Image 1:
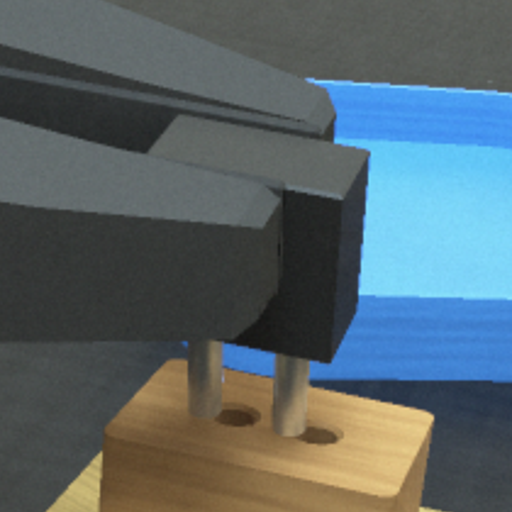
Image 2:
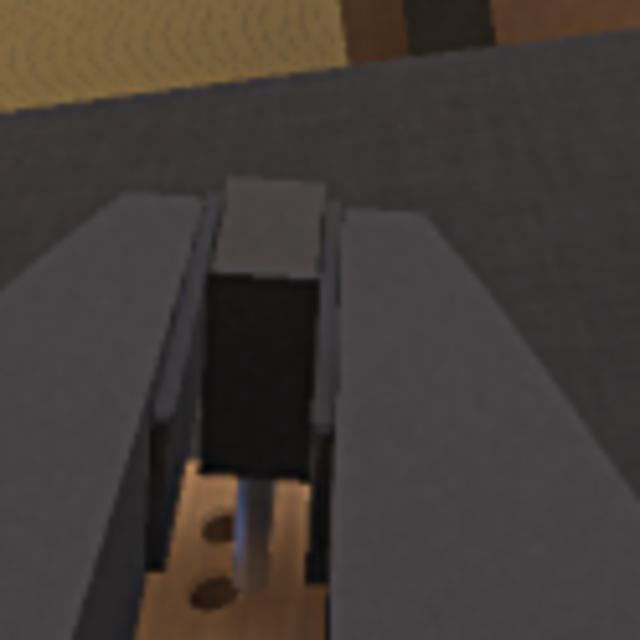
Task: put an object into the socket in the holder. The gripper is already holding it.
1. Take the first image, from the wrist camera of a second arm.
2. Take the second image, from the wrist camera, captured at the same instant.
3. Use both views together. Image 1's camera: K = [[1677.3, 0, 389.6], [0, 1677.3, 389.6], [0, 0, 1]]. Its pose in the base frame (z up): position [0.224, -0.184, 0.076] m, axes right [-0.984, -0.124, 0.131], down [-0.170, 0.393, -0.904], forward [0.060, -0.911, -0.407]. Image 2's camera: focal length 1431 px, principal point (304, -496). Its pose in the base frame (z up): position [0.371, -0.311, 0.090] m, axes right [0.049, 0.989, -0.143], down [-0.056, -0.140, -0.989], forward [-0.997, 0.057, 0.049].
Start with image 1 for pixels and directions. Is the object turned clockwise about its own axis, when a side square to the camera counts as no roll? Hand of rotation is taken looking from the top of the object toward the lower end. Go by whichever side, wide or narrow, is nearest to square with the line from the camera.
yes

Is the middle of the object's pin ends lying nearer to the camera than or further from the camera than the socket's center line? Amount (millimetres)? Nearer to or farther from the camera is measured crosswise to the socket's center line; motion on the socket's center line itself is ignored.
nearer, 2.9 mm

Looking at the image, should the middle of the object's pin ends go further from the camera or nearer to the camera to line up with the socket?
further

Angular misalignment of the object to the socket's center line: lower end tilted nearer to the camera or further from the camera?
further

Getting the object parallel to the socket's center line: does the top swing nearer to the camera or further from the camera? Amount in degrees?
further, 11°

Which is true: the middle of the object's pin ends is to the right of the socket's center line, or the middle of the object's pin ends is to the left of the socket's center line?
left

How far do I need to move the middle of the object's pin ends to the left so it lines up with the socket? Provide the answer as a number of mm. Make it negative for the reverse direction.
-2.7
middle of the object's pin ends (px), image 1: (246, 417)
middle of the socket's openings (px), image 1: (274, 423)
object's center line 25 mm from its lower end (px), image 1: (256, 173)
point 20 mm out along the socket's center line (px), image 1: (298, 220)
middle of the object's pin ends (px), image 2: (254, 545)
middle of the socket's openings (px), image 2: (219, 554)
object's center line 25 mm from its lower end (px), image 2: (270, 244)
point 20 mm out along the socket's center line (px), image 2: (187, 318)
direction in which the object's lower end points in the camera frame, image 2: [-0.05, 1.00, -0.04]
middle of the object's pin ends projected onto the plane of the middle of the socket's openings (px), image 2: (257, 565)
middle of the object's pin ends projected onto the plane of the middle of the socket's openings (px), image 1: (244, 433)
